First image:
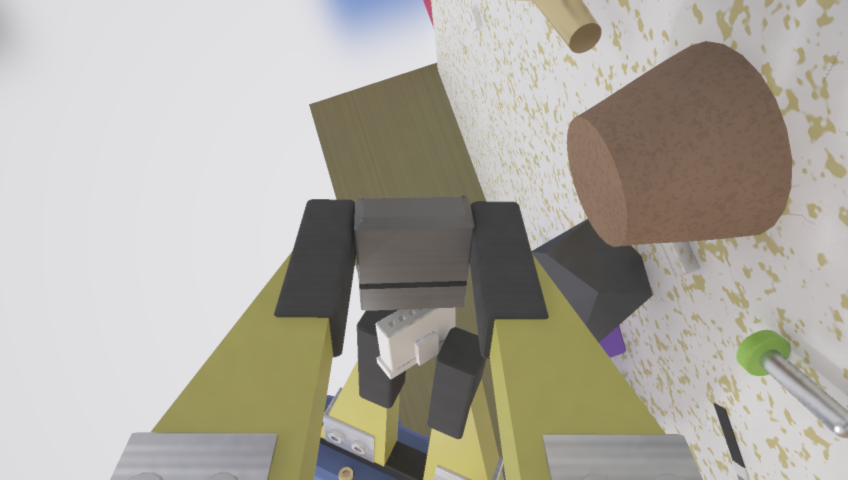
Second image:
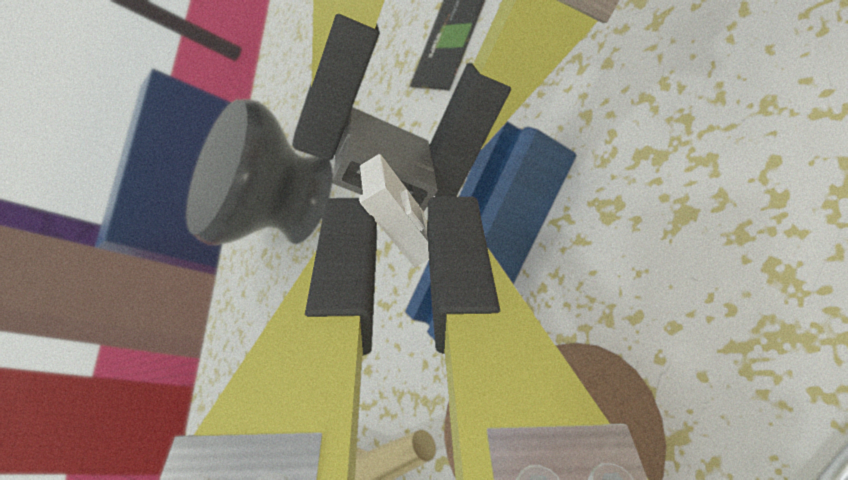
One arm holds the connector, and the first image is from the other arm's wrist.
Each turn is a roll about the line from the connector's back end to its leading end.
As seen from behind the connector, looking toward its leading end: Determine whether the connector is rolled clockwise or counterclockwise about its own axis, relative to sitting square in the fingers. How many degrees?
31° counterclockwise
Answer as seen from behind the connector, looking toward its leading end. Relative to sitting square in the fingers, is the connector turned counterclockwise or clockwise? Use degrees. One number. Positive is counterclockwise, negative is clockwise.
31
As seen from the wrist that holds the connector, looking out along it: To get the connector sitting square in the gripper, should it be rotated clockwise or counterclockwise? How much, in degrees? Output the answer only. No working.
31° clockwise
